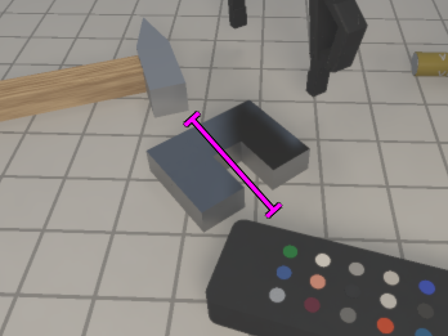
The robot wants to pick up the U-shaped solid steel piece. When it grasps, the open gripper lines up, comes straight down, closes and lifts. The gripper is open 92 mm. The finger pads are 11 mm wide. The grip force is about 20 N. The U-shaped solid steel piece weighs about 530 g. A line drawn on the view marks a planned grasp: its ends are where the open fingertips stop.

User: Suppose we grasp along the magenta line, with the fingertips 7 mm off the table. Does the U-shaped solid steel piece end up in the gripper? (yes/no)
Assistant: yes
